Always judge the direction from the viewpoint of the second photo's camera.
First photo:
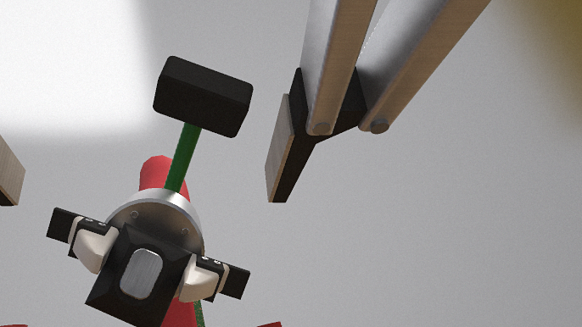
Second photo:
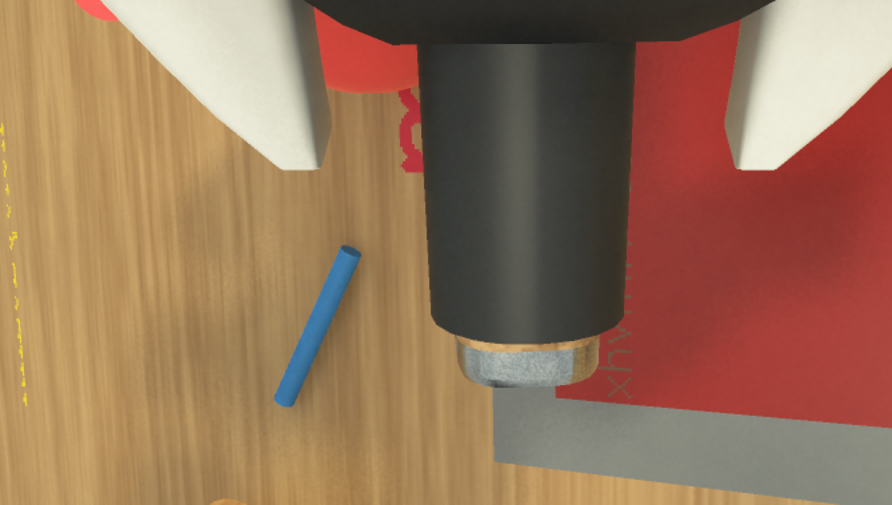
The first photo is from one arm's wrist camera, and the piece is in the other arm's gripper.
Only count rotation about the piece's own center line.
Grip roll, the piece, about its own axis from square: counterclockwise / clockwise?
counterclockwise
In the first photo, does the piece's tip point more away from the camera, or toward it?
toward
